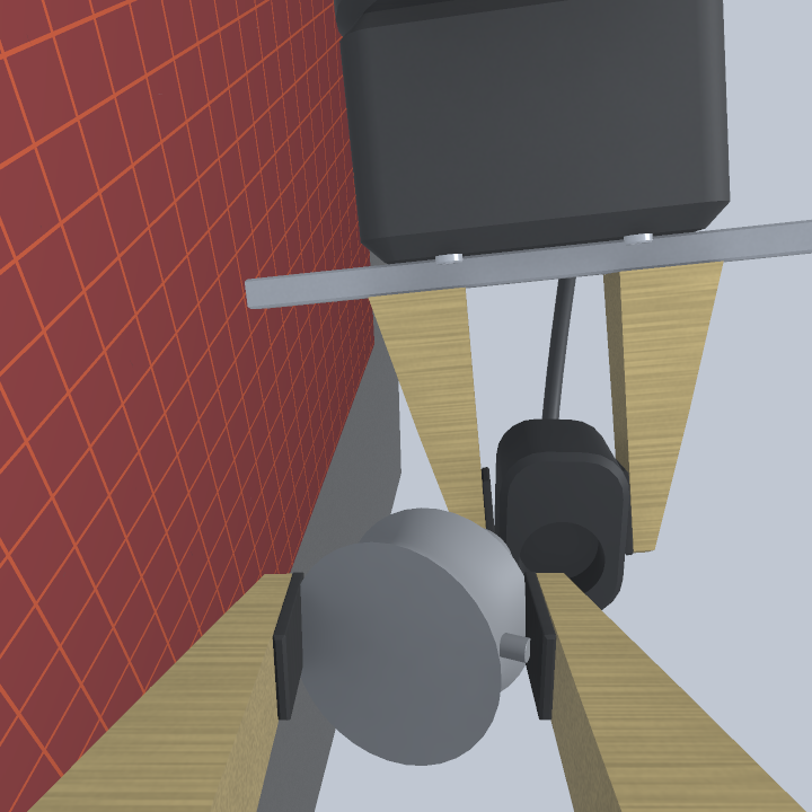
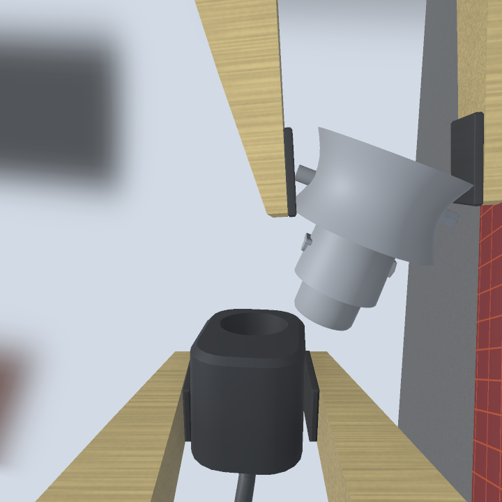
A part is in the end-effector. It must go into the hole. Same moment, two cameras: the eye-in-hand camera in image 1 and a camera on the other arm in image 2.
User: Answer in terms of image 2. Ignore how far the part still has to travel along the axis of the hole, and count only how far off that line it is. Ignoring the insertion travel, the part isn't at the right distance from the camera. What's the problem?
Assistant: It's too close to the camera.

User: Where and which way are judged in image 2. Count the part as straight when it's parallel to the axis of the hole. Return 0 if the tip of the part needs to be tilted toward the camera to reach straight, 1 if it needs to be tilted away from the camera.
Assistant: 0

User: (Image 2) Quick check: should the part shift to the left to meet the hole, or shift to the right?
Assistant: It should shift to the left.

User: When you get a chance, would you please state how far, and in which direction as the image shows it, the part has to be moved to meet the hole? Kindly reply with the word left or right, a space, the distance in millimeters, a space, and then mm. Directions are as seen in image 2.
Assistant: left 15.8 mm

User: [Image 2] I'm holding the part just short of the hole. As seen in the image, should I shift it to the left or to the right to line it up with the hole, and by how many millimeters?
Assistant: To the left, 15.8 mm

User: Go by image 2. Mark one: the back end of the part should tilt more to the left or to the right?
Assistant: left

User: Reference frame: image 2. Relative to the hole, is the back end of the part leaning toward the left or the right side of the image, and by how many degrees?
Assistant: Toward the right side, 20 degrees
